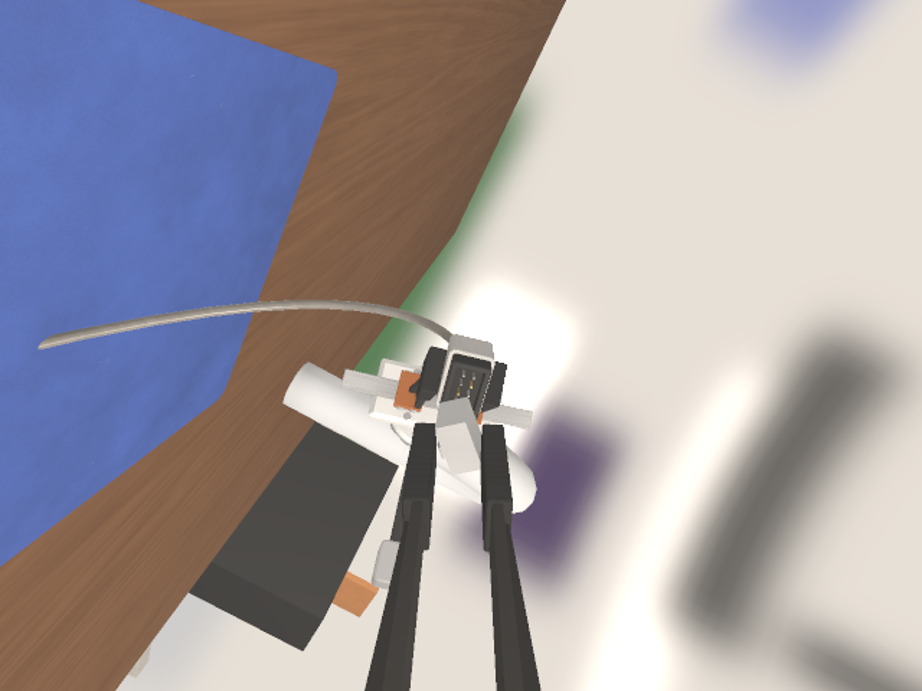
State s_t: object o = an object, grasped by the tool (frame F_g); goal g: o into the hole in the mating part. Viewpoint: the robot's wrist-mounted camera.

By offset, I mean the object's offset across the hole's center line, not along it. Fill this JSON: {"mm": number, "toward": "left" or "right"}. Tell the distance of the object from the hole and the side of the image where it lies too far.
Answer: {"mm": 1.1, "toward": "left"}
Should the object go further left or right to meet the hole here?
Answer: right
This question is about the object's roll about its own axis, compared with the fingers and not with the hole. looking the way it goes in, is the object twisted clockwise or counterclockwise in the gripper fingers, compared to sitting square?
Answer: counterclockwise
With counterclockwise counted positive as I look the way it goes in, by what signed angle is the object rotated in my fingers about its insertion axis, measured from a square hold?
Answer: 18°
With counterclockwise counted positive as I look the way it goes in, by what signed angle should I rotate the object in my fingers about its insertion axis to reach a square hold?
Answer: -18°
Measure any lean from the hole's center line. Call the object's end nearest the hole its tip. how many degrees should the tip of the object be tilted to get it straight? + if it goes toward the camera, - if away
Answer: -5°
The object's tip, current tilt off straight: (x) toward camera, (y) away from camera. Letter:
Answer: x
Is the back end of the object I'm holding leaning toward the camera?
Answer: No.
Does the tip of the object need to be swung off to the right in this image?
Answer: No.
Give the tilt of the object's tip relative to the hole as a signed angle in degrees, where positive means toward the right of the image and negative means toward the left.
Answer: +3°
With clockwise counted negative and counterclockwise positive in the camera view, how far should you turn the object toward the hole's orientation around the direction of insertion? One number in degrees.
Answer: -31°
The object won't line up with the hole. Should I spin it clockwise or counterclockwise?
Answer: Spin it 31° clockwise.
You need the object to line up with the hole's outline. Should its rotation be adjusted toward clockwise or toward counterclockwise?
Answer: It should be adjusted toward clockwise.
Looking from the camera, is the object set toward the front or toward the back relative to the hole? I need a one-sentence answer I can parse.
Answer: It is set toward the back.
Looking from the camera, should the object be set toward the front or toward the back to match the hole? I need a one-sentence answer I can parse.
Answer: It should be set toward the front.
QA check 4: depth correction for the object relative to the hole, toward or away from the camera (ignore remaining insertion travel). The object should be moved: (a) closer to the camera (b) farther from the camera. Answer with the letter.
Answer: a
